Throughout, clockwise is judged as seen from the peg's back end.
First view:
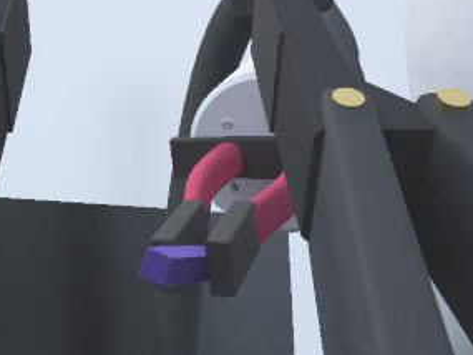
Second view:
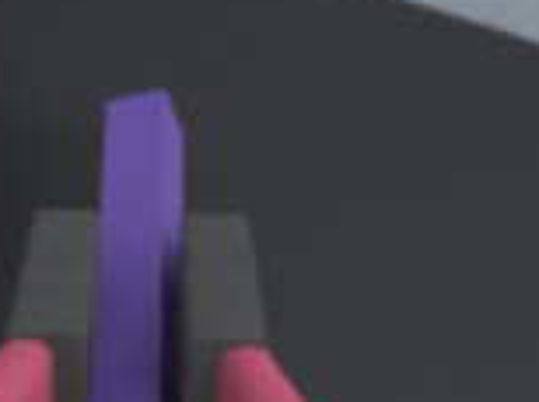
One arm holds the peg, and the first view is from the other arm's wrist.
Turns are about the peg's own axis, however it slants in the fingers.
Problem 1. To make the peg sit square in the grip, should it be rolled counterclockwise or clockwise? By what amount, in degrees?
19° clockwise
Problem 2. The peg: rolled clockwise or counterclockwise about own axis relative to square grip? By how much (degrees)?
19° counterclockwise
